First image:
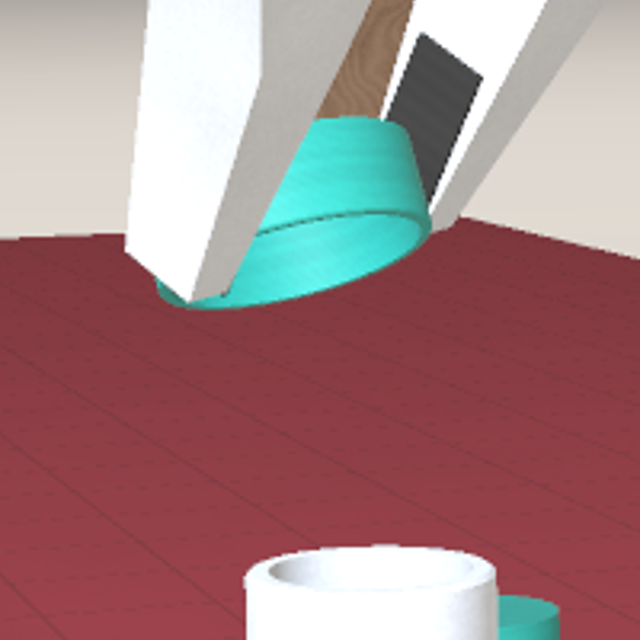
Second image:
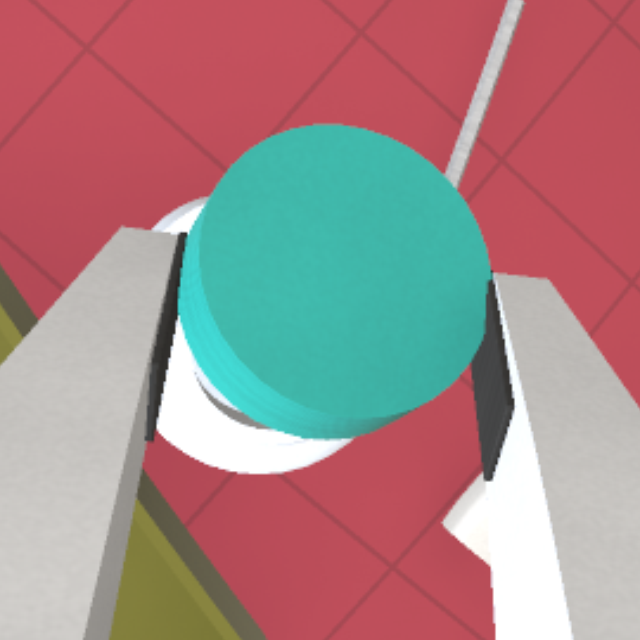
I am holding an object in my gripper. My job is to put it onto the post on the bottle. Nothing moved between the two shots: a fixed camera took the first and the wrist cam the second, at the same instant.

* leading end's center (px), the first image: x=296, y=262
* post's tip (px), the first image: x=370, y=568
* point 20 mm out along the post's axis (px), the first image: x=367, y=400
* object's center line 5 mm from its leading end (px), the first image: x=286, y=222
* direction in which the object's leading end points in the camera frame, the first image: [0.25, 0.95, -0.19]
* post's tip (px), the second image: x=274, y=347
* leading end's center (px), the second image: x=317, y=298
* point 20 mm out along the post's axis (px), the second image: x=292, y=365
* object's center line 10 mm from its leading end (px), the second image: x=346, y=269
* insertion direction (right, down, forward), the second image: [-0.07, 0.01, 1.00]
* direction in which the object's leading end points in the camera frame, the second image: [-0.24, 0.39, 0.89]
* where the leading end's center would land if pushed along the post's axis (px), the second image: x=280, y=278
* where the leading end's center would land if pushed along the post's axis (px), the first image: x=304, y=560
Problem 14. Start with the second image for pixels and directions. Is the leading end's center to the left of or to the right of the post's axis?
right
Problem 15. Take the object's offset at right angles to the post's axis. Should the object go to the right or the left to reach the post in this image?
The left
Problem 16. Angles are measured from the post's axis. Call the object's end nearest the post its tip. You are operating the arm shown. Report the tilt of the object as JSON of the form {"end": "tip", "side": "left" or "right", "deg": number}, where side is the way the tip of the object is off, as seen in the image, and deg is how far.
{"end": "tip", "side": "left", "deg": 10}
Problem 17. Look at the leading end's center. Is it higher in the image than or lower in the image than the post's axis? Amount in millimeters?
9.9 mm higher
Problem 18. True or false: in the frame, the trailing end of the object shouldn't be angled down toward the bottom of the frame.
False
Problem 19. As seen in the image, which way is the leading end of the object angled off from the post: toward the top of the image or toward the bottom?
bottom
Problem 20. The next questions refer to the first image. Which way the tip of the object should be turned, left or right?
It should be turned to the left.
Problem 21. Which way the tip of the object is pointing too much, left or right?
It points too much to the right.
